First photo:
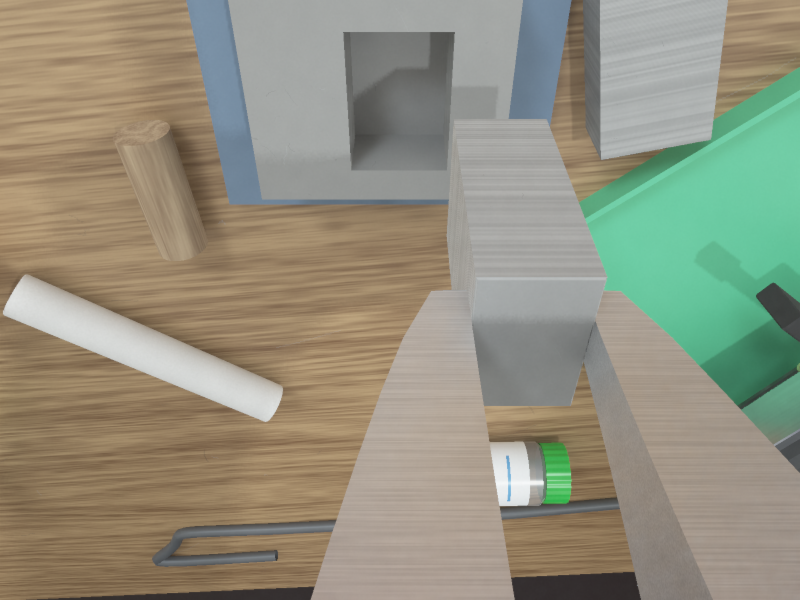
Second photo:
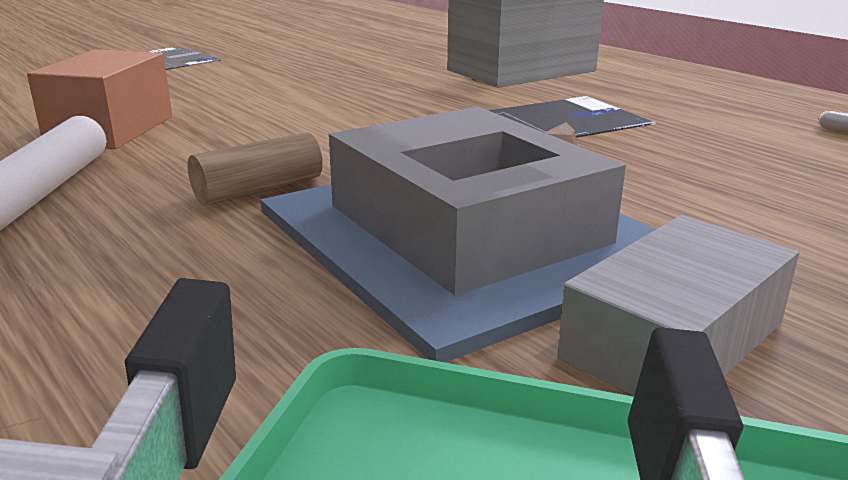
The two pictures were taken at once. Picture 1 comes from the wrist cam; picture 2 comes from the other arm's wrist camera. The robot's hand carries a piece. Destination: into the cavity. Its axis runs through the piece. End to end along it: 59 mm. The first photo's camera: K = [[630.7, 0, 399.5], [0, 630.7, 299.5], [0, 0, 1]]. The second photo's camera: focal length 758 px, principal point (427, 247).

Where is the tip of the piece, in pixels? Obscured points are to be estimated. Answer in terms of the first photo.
(492, 180)
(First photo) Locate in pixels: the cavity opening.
(399, 106)
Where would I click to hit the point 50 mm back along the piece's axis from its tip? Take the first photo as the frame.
(521, 316)
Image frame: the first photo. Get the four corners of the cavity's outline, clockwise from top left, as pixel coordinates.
(343, 32), (454, 32), (447, 170), (351, 170)
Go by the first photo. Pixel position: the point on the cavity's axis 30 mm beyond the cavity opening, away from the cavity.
(398, 159)
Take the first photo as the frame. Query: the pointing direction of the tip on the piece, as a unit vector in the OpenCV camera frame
[0.00, -0.67, 0.75]
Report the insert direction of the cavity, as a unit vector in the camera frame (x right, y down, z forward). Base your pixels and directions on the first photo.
[0.00, -0.67, 0.75]
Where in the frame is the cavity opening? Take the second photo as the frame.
(480, 153)
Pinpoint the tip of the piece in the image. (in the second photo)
(521, 71)
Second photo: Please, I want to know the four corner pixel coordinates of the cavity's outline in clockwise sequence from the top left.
(399, 152), (502, 131), (561, 155), (453, 180)
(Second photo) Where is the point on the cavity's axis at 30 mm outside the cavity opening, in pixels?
(484, 56)
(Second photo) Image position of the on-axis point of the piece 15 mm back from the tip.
(525, 13)
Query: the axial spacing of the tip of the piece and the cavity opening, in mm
31.2 mm
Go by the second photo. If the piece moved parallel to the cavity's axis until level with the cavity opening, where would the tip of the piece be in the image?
(514, 180)
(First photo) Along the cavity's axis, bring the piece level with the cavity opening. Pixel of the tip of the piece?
(481, 124)
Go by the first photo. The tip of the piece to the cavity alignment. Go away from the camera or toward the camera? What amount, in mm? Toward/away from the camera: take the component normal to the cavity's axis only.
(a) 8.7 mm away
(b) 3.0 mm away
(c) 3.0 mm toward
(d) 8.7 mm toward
d
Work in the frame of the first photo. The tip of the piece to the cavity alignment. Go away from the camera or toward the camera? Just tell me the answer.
Toward
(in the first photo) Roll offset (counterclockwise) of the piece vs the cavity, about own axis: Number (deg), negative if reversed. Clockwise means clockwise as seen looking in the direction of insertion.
0
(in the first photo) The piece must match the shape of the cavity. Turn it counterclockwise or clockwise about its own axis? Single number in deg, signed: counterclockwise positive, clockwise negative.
0
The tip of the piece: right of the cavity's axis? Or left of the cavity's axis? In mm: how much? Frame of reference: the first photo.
Right, 22.7 mm
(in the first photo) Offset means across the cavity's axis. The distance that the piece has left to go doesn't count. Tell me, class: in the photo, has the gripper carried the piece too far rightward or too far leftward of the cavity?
It has carried it too far rightward.
